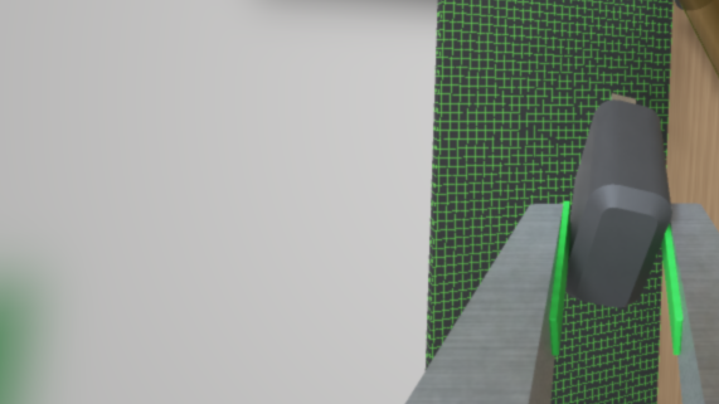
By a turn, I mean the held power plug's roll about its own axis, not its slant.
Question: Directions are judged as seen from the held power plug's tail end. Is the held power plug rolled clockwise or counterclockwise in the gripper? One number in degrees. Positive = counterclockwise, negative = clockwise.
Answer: -15.6

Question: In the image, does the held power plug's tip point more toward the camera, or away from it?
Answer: Away

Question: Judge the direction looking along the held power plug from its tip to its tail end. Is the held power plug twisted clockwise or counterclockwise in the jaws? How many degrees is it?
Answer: Counterclockwise, 15.6°
